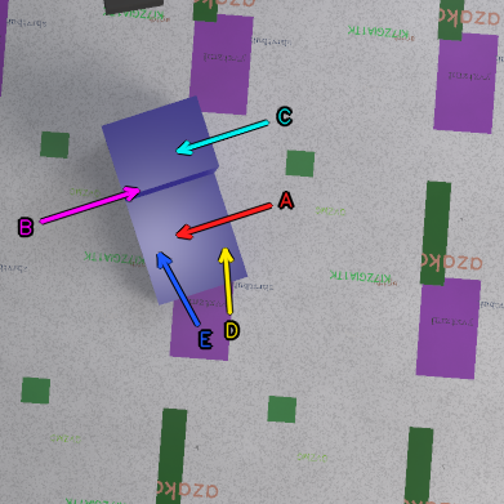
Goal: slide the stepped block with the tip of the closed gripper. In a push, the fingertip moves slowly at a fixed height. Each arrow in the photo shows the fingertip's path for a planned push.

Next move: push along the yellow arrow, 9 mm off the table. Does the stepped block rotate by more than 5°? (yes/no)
yes
